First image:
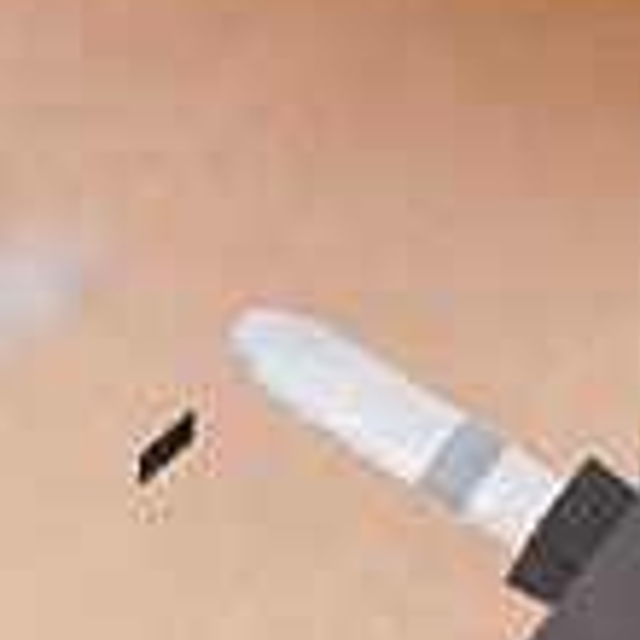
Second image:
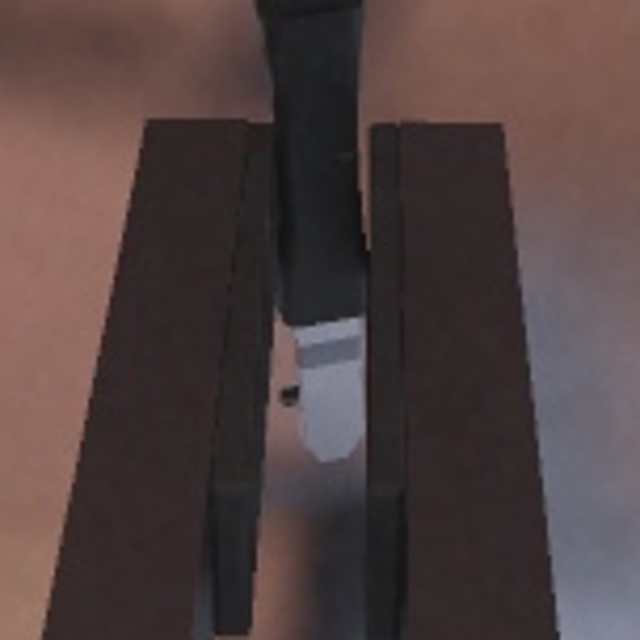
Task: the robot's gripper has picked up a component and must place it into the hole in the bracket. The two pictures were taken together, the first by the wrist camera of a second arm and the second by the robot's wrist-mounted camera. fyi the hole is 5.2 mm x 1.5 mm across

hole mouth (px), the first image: [167, 447]
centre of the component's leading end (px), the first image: [241, 323]
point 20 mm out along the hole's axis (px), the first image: [563, 553]
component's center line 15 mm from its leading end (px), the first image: [524, 504]
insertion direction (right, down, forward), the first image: [-0.92, -0.27, 0.28]
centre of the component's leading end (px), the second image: [334, 456]
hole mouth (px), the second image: [311, 394]
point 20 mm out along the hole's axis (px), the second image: [339, 284]
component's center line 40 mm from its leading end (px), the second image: [311, 42]
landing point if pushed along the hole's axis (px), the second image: [328, 474]
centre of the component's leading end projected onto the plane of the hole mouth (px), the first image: [164, 303]
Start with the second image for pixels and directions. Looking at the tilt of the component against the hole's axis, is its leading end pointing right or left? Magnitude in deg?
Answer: right, 14°
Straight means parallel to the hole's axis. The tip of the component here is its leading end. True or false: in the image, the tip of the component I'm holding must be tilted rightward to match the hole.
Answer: False
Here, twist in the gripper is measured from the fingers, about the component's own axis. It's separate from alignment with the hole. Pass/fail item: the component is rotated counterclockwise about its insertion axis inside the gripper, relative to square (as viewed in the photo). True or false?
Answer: True
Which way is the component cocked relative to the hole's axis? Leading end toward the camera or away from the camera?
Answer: toward
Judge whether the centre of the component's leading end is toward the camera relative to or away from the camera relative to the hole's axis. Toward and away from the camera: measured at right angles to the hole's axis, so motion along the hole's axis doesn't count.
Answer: toward
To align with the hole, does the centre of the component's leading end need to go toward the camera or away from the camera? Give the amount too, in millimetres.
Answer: away, 7 mm
